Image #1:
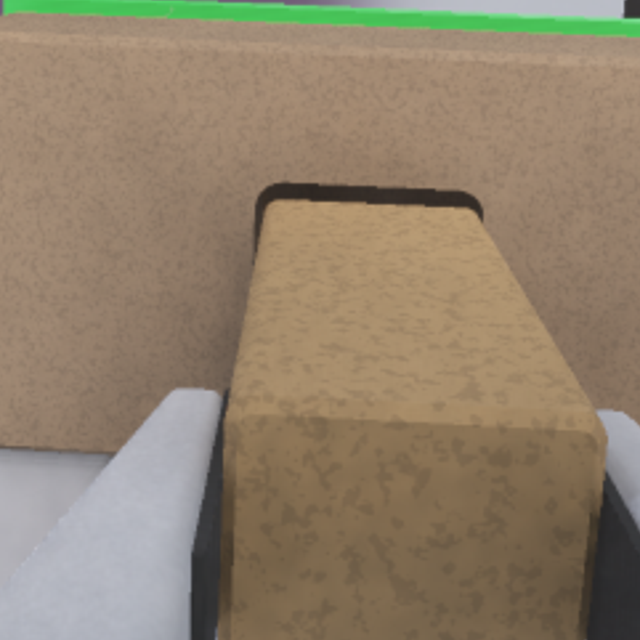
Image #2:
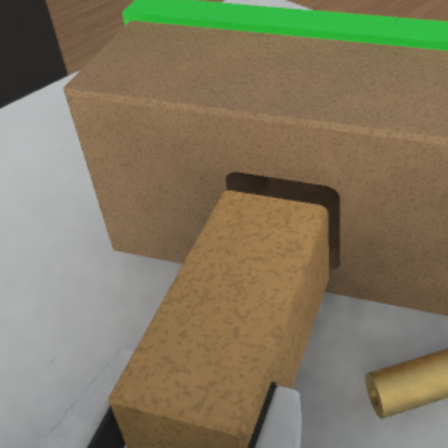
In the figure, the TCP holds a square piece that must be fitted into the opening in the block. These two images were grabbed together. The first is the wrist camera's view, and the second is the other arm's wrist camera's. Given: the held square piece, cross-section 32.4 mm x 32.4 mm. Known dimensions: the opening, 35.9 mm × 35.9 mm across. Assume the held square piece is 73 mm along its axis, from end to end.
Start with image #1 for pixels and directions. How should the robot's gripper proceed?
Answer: It's lined up and straight, so slide it straight in.
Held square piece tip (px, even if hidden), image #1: (366, 304)
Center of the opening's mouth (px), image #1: (364, 295)
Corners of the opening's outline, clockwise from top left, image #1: (255, 181), (486, 191), (468, 406), (248, 395)
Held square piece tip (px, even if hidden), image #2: (277, 234)
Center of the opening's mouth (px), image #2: (284, 222)
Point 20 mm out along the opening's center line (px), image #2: (264, 268)
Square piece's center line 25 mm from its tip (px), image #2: (251, 296)
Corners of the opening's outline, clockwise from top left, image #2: (224, 169), (340, 187), (340, 272), (236, 252)
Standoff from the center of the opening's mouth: 6.2 mm
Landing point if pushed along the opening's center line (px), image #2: (283, 221)
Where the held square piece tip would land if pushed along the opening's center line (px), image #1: (364, 291)
